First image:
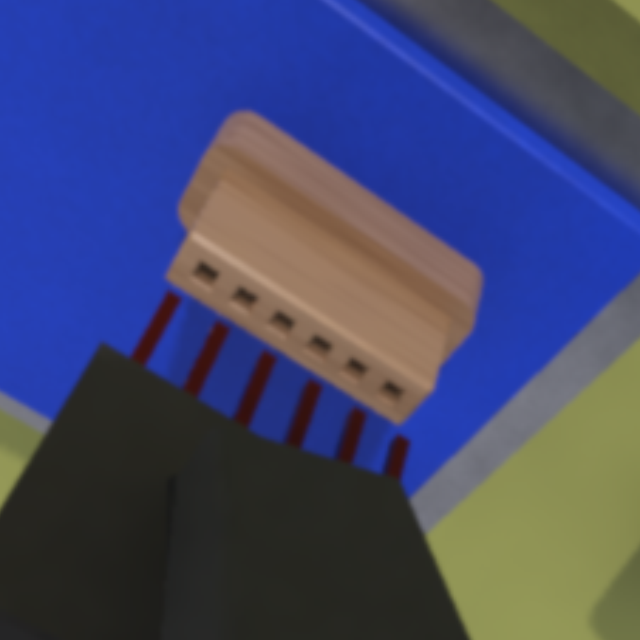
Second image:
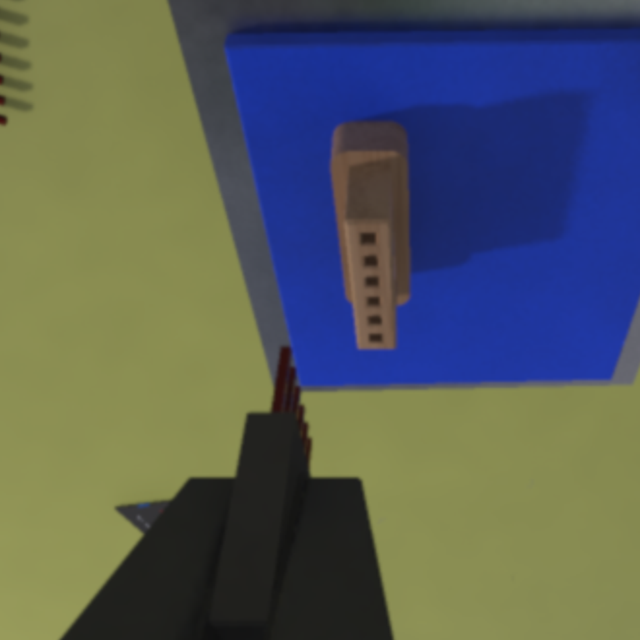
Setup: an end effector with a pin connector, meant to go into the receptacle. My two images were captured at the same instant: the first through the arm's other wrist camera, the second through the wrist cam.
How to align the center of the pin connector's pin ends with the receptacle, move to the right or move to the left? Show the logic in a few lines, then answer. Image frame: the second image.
Tip at (298, 398), receptacle at (373, 292)
Gap along the axis ≈ 14.7 mm
Pushed straight in, it lands at (307, 301)
Its miss has a component of 64.7 px to the left
Scale that way ≈ 8.11 px/mm
Offset = 64.7 / 8.11 = 8.0 mm
So: right

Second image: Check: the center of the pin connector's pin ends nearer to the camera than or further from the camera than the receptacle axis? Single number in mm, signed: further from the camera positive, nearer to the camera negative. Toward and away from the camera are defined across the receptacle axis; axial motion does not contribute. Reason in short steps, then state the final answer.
The second image: tip at (298, 398), receptacle at (373, 292)
The first image: tip at (290, 372), receptacle at (300, 336)
Let g be the gap along the axis, d the offset away from the second image's camera, and s the offset to the right in the second image
s ≈ -8.0 mm
In the second image it looks 12.0 mm out along the axis: 0.72 g + 0.69 d + 0.04 s = 12.0
In the first image it looks 0.3 mm across the axis (right is positive): -0.95 d - 0.32 s = 0.3
Solving: g = 14.8 mm, d = 2.4 mm
So: 2.4

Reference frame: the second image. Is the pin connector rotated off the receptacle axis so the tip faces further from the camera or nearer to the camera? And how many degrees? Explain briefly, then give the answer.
If it were straight, the pin connector would be seen about 55° from end-on
It's seen about 55° from end-on
Its rear end leans 55 - 55 = 0°
So: 0 degrees
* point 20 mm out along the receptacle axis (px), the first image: (232, 507)
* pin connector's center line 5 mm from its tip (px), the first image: (271, 419)
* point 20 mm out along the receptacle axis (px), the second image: (370, 429)
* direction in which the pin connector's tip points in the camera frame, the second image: [0.00, -0.78, 0.62]
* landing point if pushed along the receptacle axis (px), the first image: (337, 252)
